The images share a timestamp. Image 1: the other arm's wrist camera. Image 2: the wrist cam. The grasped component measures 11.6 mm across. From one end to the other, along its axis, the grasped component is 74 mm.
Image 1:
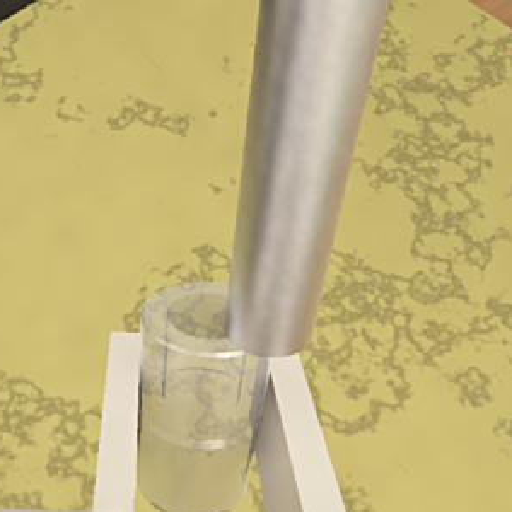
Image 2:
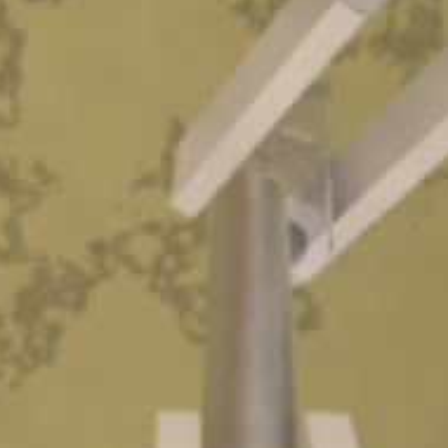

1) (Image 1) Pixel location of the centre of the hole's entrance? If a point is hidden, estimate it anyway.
(209, 314)
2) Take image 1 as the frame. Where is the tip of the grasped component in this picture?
(267, 330)
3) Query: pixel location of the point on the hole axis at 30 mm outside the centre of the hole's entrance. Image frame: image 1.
(235, 83)
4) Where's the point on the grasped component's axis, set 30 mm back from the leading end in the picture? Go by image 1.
(307, 93)
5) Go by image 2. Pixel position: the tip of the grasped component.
(248, 207)
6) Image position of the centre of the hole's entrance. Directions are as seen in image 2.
(269, 247)
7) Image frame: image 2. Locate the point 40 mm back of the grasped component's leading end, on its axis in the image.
(248, 406)
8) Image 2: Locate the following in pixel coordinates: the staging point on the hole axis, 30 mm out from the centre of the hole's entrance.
(263, 390)
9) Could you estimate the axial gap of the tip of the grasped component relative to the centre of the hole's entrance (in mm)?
0.4 mm
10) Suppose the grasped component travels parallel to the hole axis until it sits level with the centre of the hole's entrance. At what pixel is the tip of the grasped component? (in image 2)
(248, 206)
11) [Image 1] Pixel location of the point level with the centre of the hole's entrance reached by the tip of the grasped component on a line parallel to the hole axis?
(267, 333)
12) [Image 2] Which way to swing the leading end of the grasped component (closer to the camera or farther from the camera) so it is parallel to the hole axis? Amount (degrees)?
closer, 1°
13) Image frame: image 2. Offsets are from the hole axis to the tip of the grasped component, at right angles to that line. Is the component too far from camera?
No
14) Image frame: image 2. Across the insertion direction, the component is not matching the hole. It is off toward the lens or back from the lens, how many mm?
Toward the lens, 7.9 mm.
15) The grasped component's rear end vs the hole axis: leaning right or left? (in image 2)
right
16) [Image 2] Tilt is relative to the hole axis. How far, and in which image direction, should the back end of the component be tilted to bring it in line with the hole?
2° to the left
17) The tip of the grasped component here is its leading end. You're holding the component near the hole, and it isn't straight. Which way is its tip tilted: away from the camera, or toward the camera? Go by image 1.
away
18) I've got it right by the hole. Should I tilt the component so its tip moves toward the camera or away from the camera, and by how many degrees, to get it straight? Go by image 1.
Tip toward the camera, 2°
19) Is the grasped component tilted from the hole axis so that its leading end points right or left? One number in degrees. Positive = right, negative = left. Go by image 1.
+1
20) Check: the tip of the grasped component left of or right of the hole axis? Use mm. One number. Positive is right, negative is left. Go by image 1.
+8.1
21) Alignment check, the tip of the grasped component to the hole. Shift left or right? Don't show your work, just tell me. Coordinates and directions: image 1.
left
